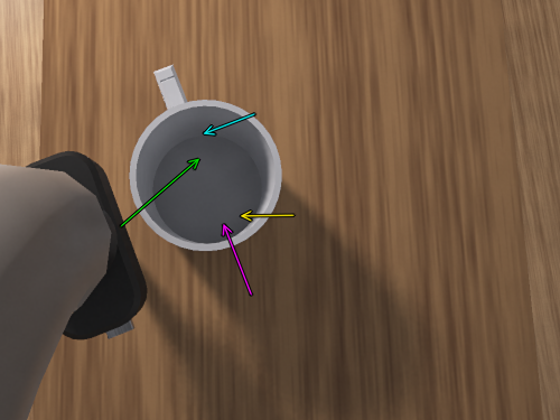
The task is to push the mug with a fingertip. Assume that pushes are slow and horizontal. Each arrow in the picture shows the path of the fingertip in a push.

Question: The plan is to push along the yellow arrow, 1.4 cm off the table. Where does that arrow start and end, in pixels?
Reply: From (293, 215) to (241, 215)

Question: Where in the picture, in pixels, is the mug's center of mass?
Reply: (203, 175)

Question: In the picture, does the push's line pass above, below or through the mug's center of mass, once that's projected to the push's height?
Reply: Below it

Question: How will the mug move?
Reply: It slides, and turns clockwise by about 15° (seen from above).
